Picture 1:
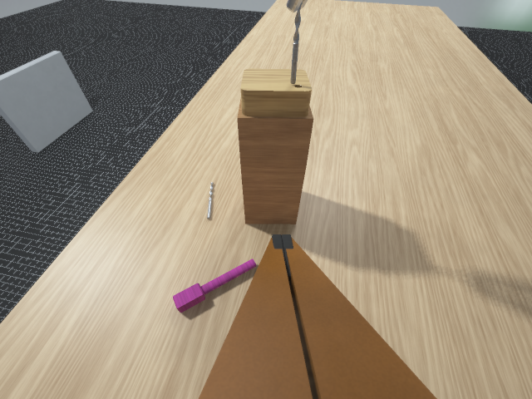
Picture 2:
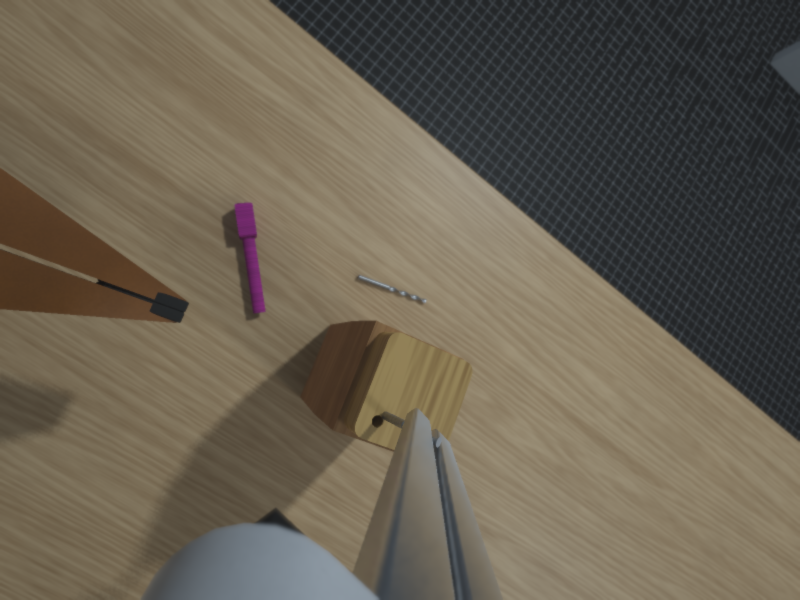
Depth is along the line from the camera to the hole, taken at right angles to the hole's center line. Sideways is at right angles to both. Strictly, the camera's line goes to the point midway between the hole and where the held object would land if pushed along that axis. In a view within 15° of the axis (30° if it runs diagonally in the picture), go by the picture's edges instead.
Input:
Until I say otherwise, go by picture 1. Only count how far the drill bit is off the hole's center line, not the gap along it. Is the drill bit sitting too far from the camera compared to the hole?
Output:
Yes
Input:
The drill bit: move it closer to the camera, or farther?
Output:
Closer
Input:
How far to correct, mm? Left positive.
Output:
-3.7 mm
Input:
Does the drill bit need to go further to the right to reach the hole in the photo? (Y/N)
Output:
Y
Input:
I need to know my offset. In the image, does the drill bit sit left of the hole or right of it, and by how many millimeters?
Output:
Left of it, 3.7 mm
